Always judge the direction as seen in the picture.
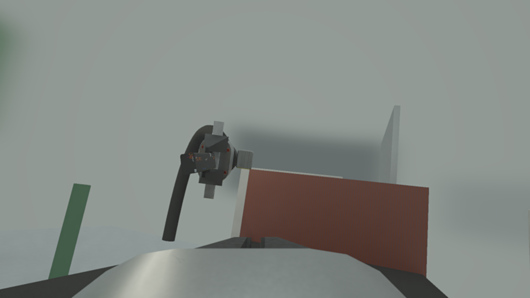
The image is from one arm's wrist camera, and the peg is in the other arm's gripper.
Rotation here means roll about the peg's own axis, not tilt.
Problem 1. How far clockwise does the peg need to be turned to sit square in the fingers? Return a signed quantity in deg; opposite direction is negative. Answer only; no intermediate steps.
15

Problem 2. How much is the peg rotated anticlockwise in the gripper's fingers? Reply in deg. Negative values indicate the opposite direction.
15
